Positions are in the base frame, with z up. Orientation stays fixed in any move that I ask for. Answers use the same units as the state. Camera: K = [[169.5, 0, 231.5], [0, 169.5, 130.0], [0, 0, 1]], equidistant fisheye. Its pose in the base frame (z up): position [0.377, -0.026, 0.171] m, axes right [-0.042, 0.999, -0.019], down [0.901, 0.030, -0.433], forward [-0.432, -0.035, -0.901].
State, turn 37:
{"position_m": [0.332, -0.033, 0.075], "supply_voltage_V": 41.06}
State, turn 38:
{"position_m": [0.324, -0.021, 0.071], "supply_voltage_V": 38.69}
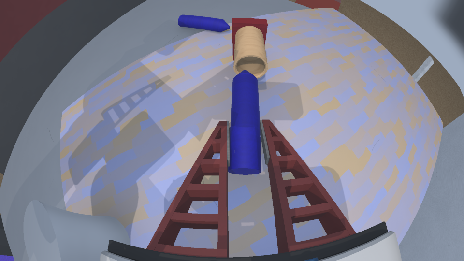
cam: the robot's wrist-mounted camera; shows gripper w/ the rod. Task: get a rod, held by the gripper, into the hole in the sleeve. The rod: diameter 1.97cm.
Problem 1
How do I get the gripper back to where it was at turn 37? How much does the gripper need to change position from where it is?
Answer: [0.008, -0.012, 0.004]
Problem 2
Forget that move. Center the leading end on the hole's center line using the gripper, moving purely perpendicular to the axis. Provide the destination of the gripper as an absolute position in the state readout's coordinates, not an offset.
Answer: [0.324, -0.016, 0.074]
